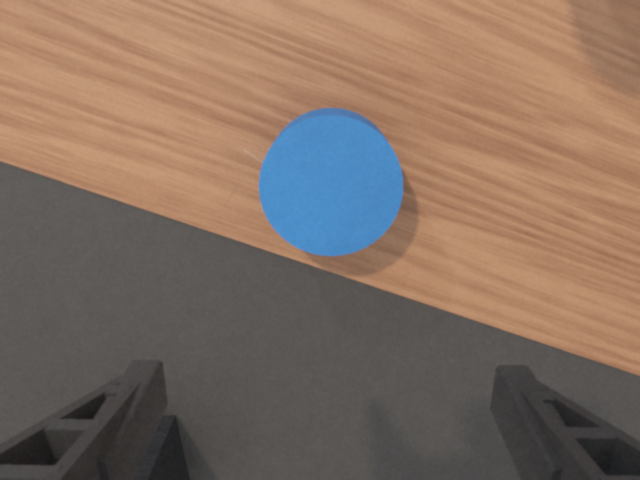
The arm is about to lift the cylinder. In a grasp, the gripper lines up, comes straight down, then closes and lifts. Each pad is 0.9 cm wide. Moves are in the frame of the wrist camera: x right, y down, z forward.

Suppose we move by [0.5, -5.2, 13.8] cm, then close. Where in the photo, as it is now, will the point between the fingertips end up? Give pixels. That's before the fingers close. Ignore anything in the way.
[333, 197]

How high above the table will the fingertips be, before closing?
0.4 cm

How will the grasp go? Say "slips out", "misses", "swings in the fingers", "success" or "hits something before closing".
success

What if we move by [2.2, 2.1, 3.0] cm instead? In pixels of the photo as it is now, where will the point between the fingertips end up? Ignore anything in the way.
[407, 428]
